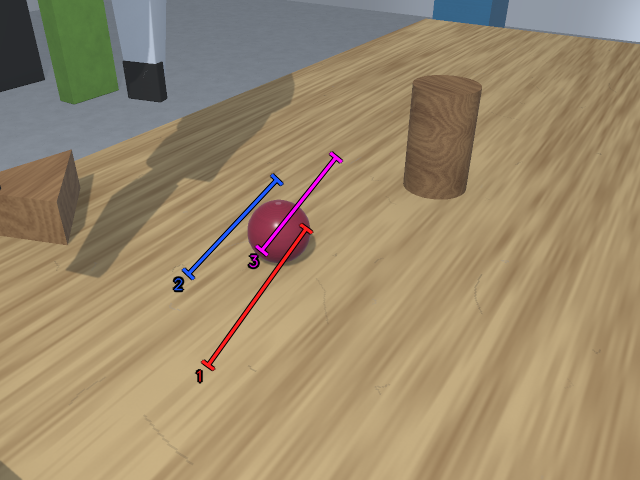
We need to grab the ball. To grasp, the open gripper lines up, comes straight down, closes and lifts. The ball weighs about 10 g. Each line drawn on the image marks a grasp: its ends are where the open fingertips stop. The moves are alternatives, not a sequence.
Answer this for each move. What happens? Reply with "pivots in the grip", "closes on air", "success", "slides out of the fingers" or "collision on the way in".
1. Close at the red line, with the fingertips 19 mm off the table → collision on the way in
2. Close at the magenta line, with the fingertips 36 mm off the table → closes on air
